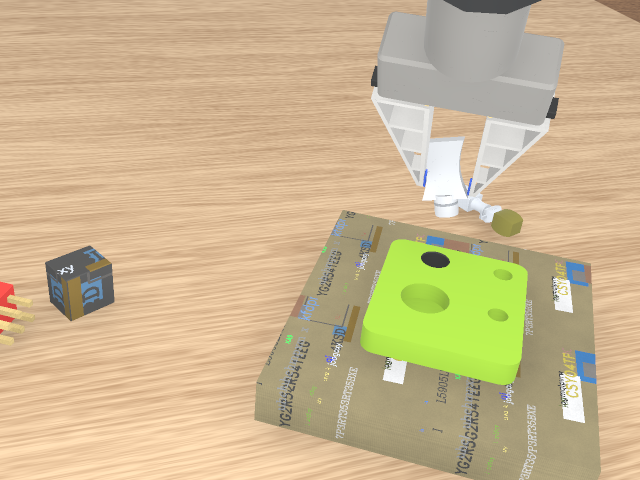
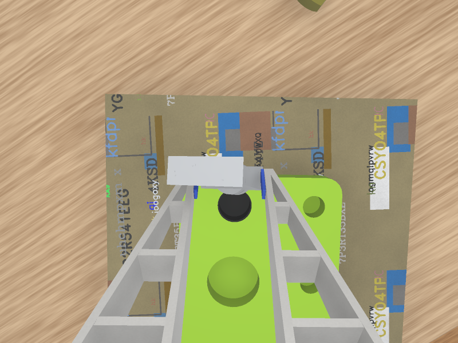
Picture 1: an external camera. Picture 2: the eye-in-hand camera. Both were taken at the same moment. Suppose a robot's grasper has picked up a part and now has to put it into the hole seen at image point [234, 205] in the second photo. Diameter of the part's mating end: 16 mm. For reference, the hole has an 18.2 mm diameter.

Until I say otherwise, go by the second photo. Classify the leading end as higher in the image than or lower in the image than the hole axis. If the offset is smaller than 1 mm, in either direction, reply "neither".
Higher

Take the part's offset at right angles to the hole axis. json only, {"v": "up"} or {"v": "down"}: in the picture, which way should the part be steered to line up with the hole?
{"v": "down"}

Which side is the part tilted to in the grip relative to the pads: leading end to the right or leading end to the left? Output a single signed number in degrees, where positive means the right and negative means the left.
15

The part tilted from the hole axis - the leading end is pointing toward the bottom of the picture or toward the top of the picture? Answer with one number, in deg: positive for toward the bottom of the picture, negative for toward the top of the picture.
10

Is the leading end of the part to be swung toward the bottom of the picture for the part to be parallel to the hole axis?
No

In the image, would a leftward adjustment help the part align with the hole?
Yes

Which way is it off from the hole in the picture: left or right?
Right

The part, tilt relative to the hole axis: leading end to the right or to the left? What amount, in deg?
Right, 15°

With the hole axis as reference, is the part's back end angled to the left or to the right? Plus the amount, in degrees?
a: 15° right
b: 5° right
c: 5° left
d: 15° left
d
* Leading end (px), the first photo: [446, 214]
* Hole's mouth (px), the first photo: [435, 259]
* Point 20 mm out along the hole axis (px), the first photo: [440, 234]
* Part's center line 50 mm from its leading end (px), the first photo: [441, 142]
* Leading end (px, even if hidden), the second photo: [237, 179]
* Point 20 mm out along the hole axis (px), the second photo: [235, 212]
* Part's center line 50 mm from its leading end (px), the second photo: [205, 171]
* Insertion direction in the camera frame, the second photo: [0.00, -0.10, 1.00]
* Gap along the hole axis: 26.0 mm
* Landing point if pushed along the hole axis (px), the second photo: [236, 173]
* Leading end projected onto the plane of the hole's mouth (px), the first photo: [440, 245]

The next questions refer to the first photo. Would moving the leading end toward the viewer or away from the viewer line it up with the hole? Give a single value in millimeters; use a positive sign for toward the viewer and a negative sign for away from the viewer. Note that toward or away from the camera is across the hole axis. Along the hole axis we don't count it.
18.4
